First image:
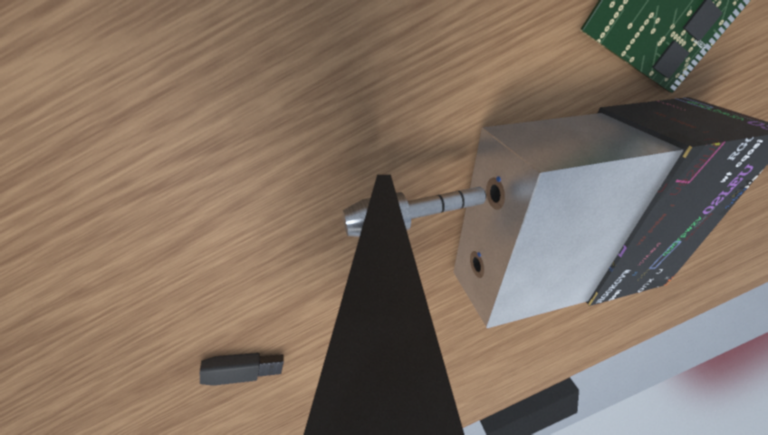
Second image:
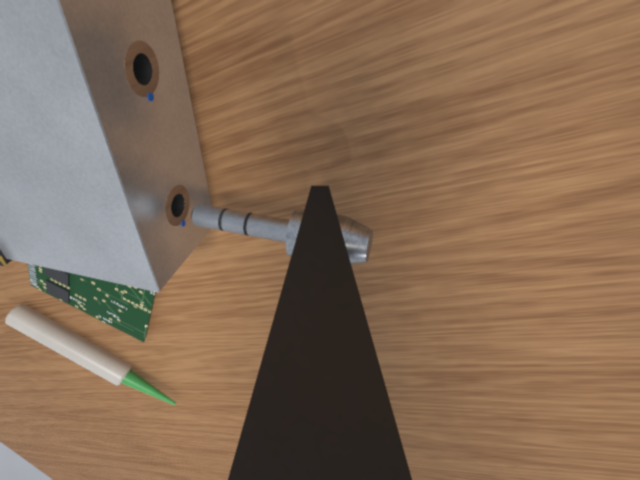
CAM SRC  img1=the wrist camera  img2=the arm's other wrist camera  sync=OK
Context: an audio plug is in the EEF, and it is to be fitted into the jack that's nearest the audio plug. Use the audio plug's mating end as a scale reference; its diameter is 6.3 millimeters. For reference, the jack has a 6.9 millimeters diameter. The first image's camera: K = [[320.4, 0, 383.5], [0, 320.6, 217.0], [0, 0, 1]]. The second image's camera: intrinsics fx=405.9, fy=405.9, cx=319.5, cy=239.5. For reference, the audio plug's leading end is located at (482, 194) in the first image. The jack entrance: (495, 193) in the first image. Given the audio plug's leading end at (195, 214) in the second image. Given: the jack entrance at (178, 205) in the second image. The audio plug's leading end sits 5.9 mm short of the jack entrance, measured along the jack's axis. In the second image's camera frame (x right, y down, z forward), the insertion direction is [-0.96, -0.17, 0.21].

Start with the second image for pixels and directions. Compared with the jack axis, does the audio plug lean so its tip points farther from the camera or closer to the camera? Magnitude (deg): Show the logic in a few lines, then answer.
If it were straight, the audio plug would be seen about 60° from end-on
It's seen about 58° from end-on
Its rear end leans 60 - 58 = 2° closer to the camera, so its tip points farther from the camera
Answer: Farther, 2°
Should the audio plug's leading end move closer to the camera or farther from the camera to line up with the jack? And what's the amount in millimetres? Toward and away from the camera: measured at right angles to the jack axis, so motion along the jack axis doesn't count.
0.0 mm
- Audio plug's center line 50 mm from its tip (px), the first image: (345, 223)
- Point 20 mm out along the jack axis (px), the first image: (444, 202)
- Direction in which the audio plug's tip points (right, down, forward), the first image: [0.95, -0.20, 0.23]
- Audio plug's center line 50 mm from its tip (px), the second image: (368, 245)
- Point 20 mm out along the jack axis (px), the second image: (242, 216)
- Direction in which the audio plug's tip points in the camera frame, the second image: [-0.95, -0.18, 0.25]
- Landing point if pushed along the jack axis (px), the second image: (177, 211)
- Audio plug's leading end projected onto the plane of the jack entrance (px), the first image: (497, 192)
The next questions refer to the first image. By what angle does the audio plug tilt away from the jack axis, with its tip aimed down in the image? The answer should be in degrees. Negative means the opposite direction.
-2
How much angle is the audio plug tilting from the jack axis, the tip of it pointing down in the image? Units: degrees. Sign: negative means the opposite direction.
-2
